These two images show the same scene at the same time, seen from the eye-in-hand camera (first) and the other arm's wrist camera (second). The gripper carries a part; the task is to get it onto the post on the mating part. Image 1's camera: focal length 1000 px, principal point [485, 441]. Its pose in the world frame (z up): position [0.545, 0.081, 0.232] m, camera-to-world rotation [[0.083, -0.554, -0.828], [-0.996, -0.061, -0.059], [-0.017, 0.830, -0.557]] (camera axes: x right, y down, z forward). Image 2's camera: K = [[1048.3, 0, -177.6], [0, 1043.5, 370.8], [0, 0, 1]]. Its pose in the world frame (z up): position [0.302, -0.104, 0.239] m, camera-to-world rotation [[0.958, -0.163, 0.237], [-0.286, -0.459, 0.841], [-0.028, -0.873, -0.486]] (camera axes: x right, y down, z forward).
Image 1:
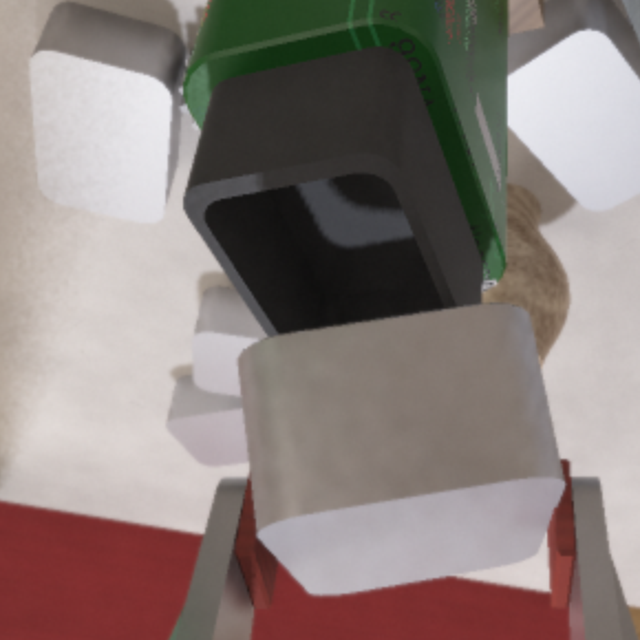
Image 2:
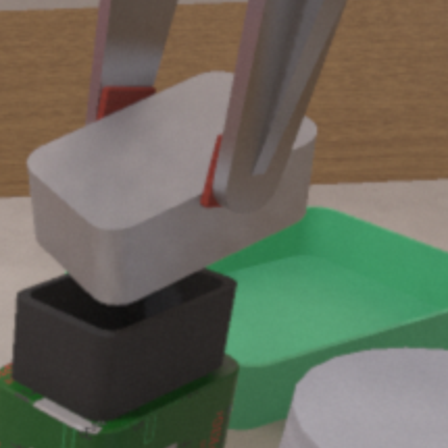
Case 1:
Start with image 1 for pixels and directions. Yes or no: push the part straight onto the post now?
No. Tilt the part's tail end 14° to the left and 15° nearer to the camera, pivoting on its leading end. Twist it 15° anticlockwise, as seen from its tail end. Move the part 8 mm to the left and 3 mm further from the camera. Then guide it straight on.
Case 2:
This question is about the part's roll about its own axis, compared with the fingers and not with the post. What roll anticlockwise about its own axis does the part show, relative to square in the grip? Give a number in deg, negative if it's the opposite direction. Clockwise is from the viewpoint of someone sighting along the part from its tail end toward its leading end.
-1
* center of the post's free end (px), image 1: [345, 295]
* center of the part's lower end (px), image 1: [395, 397]
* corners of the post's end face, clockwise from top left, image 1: [169, 190], [390, 147], [486, 378], [312, 403]
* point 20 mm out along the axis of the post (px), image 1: [331, 405]
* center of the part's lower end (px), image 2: [166, 222]
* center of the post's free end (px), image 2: [127, 288]
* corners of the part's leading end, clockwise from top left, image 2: [24, 231], [216, 141], [320, 212], [109, 314]
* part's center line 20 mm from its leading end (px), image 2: [167, 147]
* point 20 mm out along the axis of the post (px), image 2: [137, 208]
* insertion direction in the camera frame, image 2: [0.03, 0.87, 0.49]
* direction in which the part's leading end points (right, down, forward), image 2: [0.22, 0.68, 0.70]
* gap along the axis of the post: 20 mm
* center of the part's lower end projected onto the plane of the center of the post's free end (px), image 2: [155, 301]
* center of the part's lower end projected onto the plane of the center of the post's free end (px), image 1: [404, 289]
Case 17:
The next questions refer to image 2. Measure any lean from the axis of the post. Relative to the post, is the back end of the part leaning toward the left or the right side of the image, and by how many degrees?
Toward the left side, 6 degrees
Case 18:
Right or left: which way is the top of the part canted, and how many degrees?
Left, 6 degrees
